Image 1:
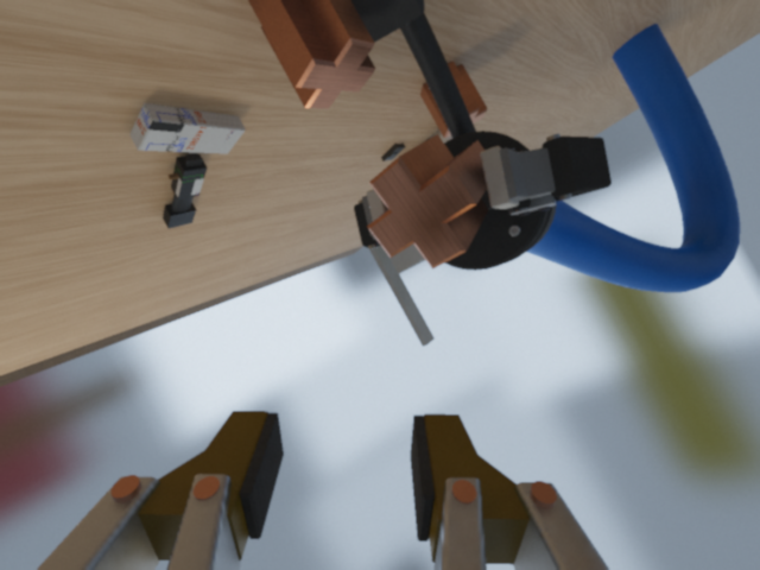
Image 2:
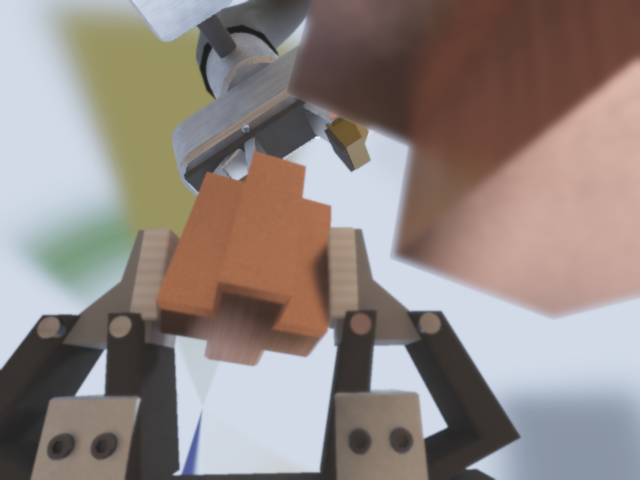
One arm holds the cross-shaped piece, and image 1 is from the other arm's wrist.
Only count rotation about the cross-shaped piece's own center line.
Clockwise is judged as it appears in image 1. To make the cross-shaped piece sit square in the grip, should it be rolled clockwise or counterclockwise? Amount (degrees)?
clockwise, 18°

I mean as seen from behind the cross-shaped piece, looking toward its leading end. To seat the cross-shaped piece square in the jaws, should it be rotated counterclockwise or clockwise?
counterclockwise

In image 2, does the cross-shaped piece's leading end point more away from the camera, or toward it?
away
